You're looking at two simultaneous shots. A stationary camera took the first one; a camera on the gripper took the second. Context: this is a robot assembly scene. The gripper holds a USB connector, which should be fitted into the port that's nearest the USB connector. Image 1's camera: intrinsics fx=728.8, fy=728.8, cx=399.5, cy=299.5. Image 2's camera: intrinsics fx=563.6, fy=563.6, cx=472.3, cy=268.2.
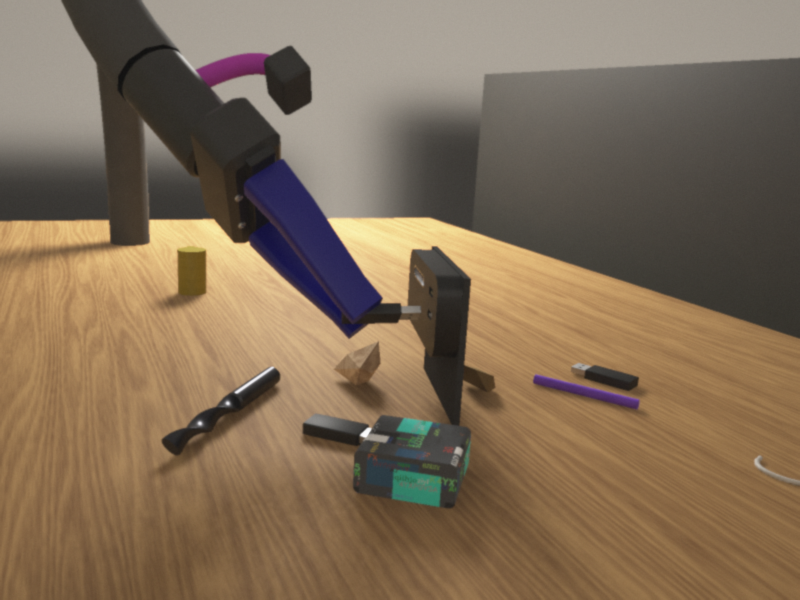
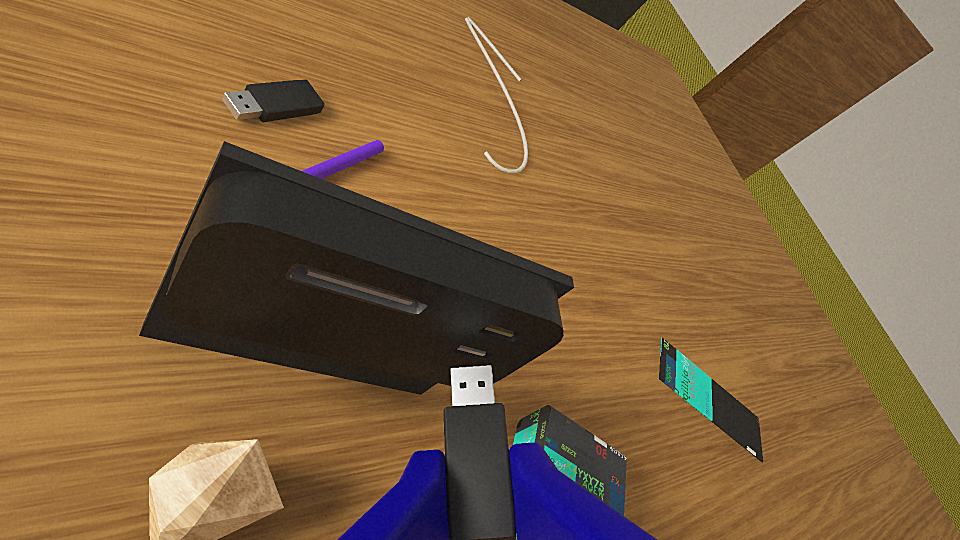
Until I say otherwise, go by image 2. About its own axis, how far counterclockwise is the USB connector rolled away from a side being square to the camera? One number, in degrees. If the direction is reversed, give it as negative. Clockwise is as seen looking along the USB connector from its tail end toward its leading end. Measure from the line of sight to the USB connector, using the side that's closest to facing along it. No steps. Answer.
0
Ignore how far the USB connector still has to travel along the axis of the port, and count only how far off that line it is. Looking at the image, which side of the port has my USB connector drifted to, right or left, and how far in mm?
Left, 1 mm
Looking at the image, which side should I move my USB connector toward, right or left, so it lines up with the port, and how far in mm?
Right, 1 mm
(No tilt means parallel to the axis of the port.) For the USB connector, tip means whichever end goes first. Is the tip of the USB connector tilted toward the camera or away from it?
toward
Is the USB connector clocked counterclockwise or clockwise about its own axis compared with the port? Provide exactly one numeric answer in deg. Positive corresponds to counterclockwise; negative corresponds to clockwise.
+37
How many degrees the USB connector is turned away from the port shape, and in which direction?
37° counterclockwise
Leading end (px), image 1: (419, 312)
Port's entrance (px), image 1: (429, 314)
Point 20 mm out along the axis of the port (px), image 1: (396, 314)
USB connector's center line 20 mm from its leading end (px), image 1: (386, 313)
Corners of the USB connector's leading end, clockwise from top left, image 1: (420, 305), (421, 312), (417, 319), (417, 312)
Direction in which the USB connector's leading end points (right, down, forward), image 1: [0.99, -0.01, 0.16]
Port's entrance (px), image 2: (473, 353)
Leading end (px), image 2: (471, 369)
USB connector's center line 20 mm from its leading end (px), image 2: (475, 437)
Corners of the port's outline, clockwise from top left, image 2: (451, 351), (460, 345), (494, 354), (485, 360)
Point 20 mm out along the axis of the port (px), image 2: (477, 417)
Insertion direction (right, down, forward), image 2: [-0.06, -0.81, 0.58]
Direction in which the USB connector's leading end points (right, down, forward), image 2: [-0.07, -0.83, 0.55]
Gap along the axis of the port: 6 mm
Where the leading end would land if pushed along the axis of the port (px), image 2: (470, 351)
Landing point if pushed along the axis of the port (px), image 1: (429, 312)
